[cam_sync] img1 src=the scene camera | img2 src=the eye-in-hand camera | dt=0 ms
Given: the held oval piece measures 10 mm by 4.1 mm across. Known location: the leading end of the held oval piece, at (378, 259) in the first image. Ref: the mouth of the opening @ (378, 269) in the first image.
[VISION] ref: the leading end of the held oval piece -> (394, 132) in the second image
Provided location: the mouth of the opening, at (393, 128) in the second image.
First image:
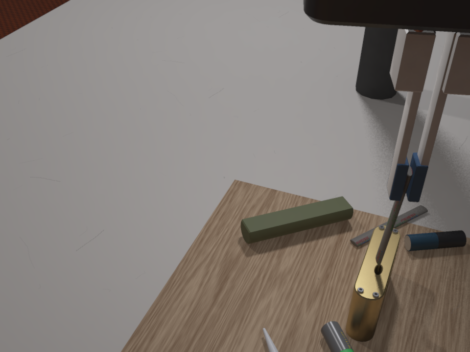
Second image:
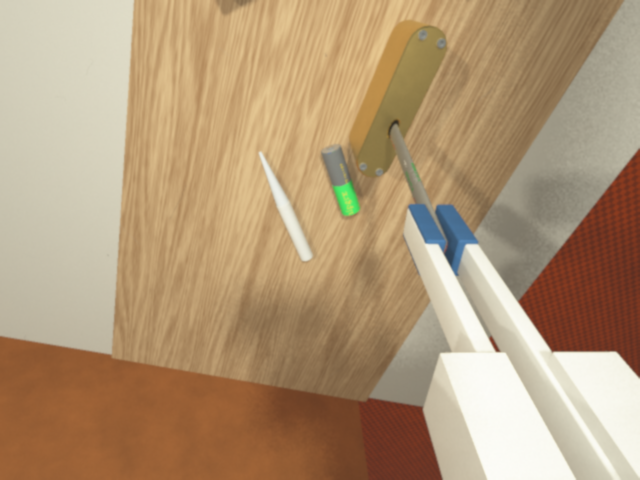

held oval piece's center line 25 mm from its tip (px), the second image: (403, 156)
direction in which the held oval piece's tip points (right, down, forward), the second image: [-0.05, -0.68, 0.73]
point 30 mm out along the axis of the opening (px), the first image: (386, 238)

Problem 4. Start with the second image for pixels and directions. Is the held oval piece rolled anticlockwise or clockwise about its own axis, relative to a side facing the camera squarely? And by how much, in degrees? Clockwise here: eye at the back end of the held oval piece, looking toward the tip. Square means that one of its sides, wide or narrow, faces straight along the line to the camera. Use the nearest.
29° clockwise
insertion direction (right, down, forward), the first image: [-0.03, 0.81, 0.58]
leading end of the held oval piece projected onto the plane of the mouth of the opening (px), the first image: (376, 268)
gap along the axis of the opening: 8.6 mm

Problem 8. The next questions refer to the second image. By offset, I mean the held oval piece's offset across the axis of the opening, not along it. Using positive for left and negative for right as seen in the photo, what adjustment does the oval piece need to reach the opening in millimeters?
-1.5 mm

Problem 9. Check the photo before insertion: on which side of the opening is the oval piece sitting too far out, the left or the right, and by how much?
The left, 1.5 mm

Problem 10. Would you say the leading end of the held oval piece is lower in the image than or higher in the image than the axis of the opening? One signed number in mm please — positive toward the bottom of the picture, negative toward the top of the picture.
-0.7

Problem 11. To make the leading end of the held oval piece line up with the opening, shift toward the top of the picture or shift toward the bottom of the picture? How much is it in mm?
0.7 mm down
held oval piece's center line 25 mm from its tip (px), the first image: (386, 237)

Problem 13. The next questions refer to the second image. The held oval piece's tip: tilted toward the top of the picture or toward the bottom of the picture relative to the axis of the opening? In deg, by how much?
10° up

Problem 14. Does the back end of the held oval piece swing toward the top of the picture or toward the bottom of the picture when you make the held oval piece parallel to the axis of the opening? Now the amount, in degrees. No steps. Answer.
10° up

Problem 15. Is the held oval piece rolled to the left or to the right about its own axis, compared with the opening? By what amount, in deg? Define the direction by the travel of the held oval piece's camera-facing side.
18° left

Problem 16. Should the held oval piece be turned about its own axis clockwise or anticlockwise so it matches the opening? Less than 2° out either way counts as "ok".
clockwise
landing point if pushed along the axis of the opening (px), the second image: (391, 127)
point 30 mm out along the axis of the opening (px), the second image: (405, 147)

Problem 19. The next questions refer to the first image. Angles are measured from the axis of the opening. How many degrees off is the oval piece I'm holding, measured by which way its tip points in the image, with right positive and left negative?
-4°

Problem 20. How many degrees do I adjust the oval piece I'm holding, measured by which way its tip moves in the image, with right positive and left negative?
4°
